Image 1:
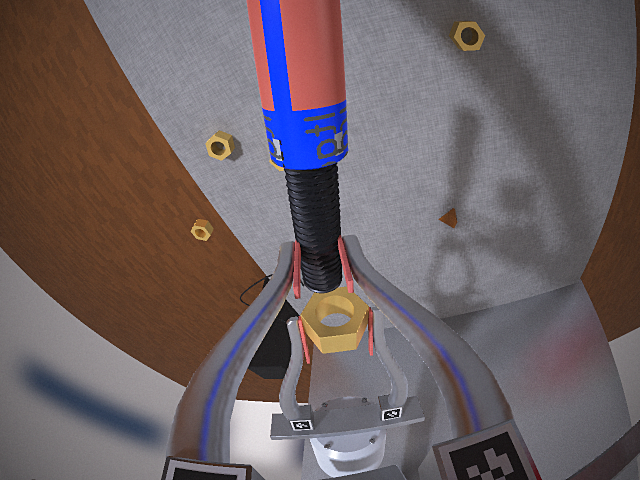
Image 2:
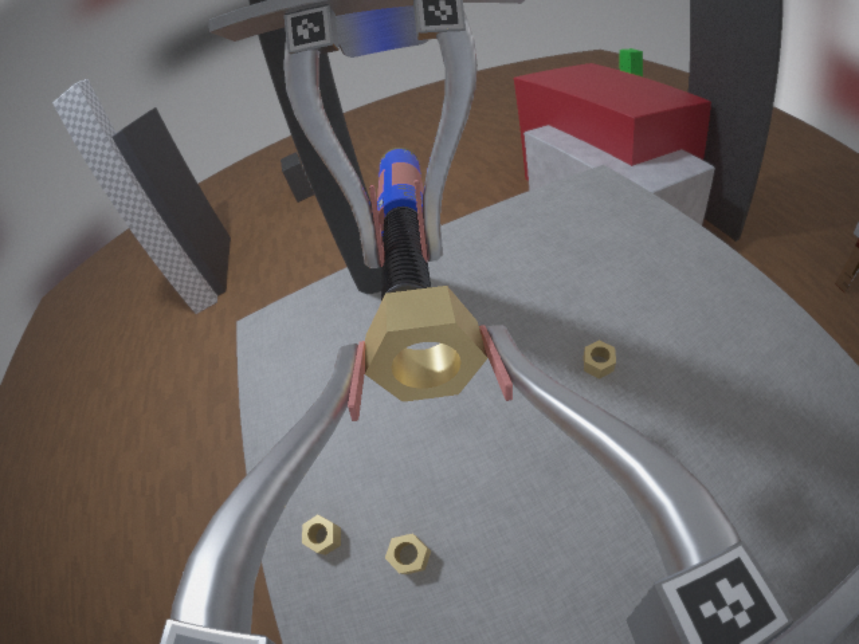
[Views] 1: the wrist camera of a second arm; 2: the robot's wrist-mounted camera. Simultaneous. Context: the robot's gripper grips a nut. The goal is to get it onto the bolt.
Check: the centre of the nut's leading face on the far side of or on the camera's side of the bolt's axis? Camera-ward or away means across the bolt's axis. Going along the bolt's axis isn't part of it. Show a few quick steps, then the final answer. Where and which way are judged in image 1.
Image 1: leading end at [334, 310], bolt at [322, 278]
Image 2: leading end at [421, 327], bolt at [407, 305]
Let g be the gap along the axis, d the offset away from image 1's camera, and s the offset to the right in image 1
s ≈ 4.6 mm
In image 1 it looks 17.4 mm out along the axis: 0.67 g - 0.74 d + 0.02 s = 17.4
In image 2 it looks 7.6 mm out along the axis: 0.65 g + 0.76 d - 0.07 s = 7.6
Solving: g = 19.2 mm, d = -6.0 mm
=> camera's side
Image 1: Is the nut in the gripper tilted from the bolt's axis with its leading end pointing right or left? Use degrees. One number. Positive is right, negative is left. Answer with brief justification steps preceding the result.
Leading end at [334, 310]
10 mm back along its center line: [335, 320]
If it were straight, that would be at [335, 320]
The difference has a component of 0.4 px right
At about 1.8 px/mm, that's 0.4 / 1.8 = 0.2 mm
Its back end leans asin(0.2 / 10) = 1° that way, so its leading end points left
=> -1
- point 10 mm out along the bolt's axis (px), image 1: [324, 291]
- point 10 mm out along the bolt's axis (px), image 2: [408, 323]
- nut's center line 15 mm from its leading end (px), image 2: [425, 361]
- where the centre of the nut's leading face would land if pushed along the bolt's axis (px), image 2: [417, 291]
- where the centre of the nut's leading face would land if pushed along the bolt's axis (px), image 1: [333, 287]
